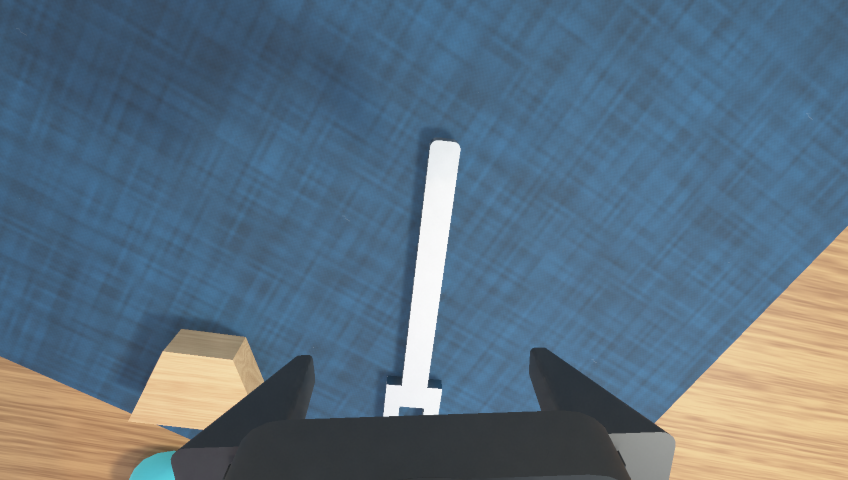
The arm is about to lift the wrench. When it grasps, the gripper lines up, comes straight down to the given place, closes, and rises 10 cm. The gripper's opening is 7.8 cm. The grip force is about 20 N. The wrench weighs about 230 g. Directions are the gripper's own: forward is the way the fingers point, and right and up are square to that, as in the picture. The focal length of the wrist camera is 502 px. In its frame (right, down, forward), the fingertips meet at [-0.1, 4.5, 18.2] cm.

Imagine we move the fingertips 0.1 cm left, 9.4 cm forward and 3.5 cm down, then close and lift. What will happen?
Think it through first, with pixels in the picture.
Open fingertips: [349, 321] and [488, 316]
Their height above the table: 1.5 cm
Way in: clear.
Between the pads: nothing. They close 0.6 cm short of it.
Answer: The fingers miss it, and close on air.
